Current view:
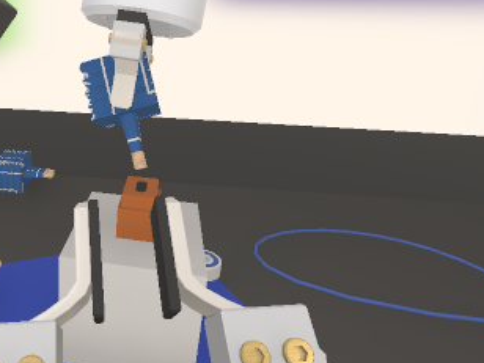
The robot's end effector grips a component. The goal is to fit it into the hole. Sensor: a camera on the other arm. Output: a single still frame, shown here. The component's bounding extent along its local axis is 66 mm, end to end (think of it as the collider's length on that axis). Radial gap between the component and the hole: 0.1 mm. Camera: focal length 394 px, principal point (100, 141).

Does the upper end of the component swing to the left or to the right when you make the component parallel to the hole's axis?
Right
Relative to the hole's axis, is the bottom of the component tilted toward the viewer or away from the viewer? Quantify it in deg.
Toward, 21°
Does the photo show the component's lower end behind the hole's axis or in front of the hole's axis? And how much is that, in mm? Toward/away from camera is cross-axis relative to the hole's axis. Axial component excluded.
Unclear from this view: probably between 9 mm in front and 2 mm behind. A closer look or another angle would help.
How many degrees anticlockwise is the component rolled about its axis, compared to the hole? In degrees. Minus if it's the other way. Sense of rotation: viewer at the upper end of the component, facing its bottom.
1
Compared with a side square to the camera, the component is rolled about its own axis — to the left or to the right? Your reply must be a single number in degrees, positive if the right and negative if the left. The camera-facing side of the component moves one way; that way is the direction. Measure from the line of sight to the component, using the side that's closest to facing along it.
-5
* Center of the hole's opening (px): (141, 186)
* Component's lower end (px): (141, 168)
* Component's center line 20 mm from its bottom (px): (133, 136)
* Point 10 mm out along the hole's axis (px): (142, 171)
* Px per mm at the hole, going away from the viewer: 0.6
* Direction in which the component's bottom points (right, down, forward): [0.22, 0.97, -0.11]
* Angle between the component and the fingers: 27°
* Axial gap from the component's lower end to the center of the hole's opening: 13 mm
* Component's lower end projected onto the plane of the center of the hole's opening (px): (139, 188)
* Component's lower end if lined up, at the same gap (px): (142, 167)
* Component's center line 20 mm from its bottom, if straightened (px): (143, 136)
